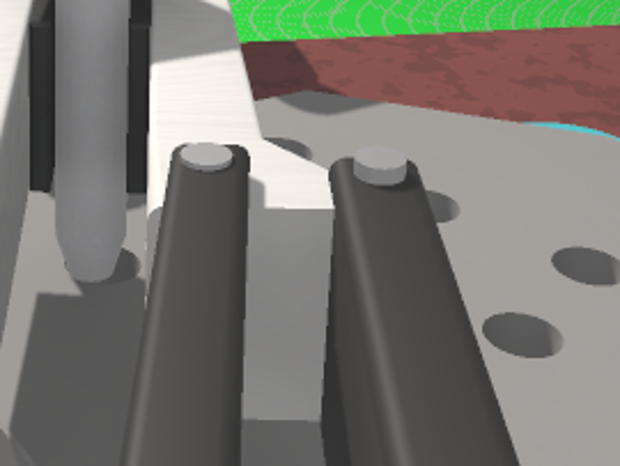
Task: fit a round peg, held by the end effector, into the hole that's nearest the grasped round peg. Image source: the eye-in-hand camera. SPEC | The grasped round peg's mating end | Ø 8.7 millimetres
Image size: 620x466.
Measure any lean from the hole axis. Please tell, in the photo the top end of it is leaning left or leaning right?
left
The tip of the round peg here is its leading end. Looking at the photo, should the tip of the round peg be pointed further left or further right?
It should be pointed further left.
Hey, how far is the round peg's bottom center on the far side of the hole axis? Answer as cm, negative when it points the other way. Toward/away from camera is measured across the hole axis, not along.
-0.20
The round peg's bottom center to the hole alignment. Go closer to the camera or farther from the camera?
farther
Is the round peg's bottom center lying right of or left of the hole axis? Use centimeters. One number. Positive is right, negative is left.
-0.15
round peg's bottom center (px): [90, 270]
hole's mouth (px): [102, 264]
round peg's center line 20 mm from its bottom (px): [91, 122]
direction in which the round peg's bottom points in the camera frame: [-0.02, 0.95, 0.32]
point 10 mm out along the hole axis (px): [106, 192]
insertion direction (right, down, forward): [-0.05, 0.94, 0.33]
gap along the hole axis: 0.03 cm
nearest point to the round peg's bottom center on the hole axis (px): [103, 262]
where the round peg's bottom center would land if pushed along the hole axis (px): [90, 271]
